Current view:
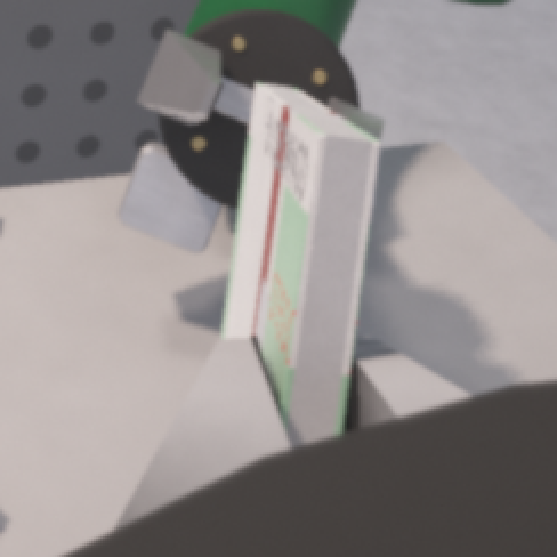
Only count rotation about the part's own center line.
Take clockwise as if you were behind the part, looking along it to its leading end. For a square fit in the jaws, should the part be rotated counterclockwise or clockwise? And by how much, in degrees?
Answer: 9 degrees counterclockwise
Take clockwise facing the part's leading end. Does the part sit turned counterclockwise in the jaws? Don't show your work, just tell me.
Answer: Yes
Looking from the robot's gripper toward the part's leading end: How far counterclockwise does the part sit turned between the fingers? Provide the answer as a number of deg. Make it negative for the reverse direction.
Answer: -9
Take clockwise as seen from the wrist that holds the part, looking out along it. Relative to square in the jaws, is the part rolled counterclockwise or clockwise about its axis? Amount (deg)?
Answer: 9 degrees clockwise
